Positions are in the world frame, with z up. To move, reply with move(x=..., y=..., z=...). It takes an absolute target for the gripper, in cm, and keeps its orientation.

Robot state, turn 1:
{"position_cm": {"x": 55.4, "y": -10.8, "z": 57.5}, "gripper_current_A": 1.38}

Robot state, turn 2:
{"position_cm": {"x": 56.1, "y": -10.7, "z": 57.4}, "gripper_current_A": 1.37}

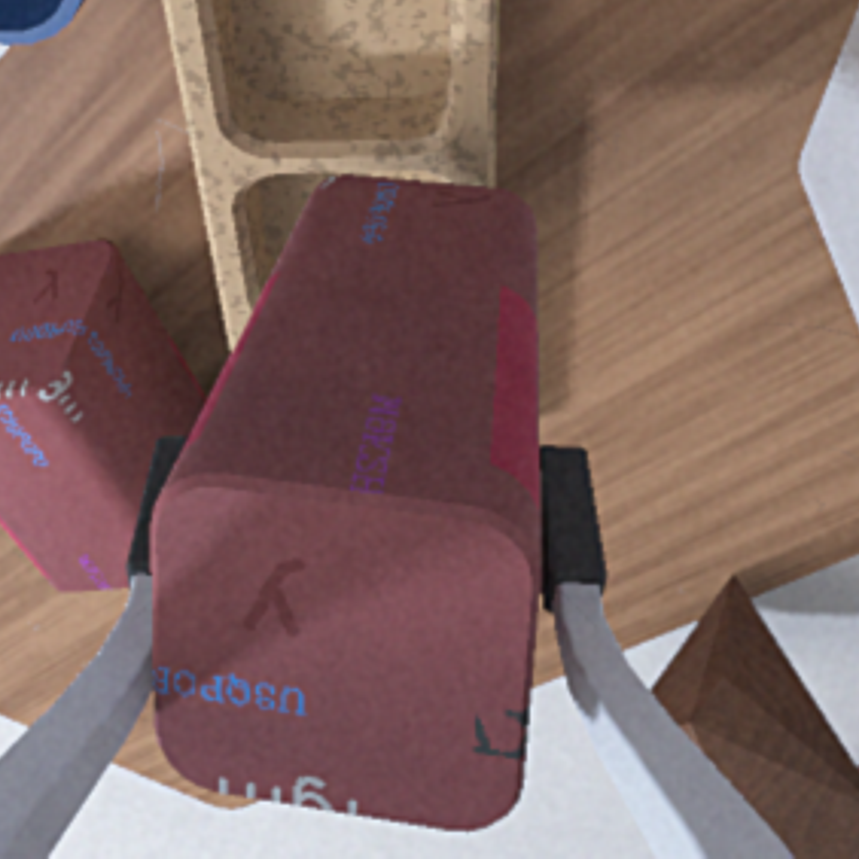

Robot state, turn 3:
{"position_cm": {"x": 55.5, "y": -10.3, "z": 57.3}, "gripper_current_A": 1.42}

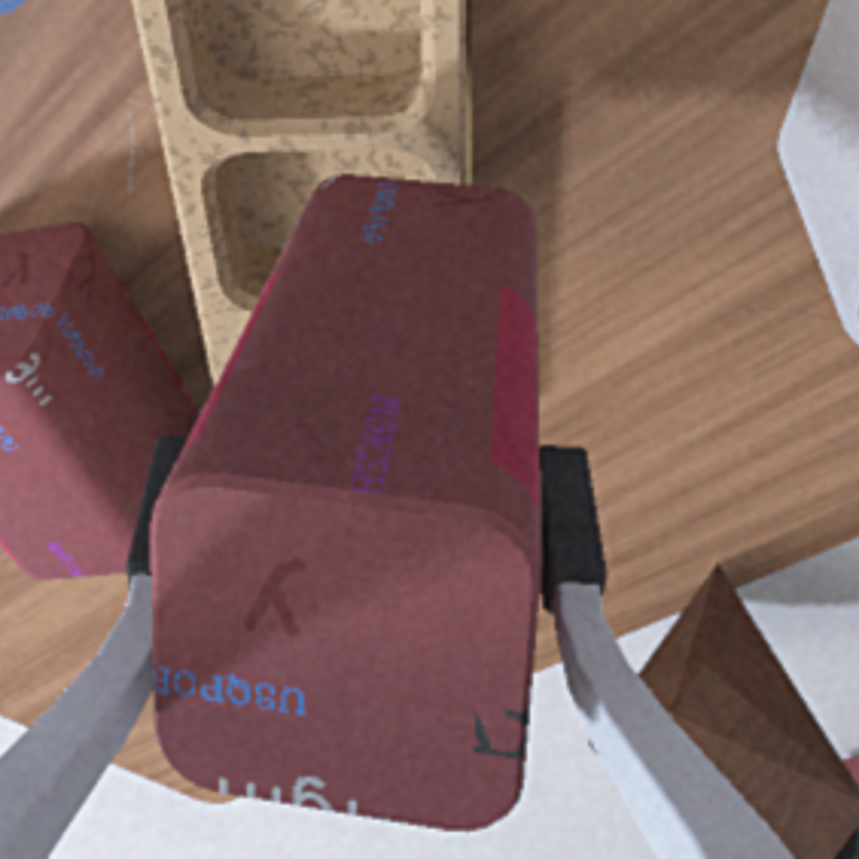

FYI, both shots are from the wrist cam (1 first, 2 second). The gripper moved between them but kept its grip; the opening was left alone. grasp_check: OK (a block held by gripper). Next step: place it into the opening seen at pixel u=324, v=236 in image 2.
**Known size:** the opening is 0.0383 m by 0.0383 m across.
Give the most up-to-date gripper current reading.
1.42 A
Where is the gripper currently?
{"x": 55.5, "y": -10.3, "z": 57.3}
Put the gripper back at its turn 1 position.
move(x=55.4, y=-10.8, z=57.5)
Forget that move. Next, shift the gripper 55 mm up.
move(x=55.5, y=-10.3, z=62.8)
